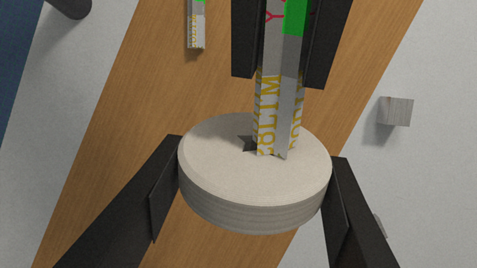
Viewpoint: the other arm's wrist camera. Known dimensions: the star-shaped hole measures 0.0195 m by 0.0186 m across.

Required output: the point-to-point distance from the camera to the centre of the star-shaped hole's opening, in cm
12.4 cm
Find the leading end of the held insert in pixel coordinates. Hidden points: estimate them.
[273, 146]
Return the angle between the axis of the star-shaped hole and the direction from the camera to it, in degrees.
57
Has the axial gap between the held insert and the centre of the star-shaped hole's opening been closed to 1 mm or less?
yes
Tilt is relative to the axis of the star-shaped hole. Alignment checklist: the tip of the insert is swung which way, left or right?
right
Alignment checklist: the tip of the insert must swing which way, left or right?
left
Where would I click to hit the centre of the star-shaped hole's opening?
[259, 141]
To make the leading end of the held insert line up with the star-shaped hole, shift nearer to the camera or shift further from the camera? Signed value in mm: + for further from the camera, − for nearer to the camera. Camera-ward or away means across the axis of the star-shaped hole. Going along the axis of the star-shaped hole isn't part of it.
+2.6
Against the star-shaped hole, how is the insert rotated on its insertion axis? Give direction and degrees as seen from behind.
Clockwise 4°
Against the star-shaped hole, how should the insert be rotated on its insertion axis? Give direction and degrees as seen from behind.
Anticlockwise 4°
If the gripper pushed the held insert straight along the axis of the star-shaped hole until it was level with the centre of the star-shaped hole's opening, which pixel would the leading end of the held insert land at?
[273, 147]
